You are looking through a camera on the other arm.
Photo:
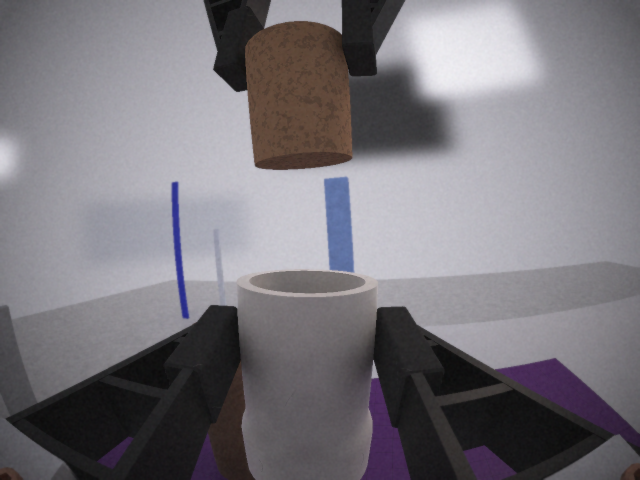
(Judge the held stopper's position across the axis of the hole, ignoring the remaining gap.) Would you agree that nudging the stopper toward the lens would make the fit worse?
No
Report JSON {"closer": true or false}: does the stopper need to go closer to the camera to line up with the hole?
{"closer": true}
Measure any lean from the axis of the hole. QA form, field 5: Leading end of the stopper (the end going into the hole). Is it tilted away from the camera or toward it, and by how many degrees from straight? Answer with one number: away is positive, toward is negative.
4°
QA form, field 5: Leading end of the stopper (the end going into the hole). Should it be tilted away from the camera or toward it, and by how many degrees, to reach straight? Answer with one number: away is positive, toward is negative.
-4°
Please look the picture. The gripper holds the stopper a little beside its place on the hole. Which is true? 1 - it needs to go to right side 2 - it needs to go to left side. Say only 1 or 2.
1
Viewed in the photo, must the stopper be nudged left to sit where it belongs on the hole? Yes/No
No
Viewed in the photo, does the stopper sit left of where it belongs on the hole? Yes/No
Yes
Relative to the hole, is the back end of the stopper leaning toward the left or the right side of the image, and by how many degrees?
Toward the left side, 5 degrees
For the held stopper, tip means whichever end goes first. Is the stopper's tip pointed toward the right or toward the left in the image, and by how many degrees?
Toward the right, 5°
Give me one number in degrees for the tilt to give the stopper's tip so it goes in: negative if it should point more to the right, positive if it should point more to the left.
+5°
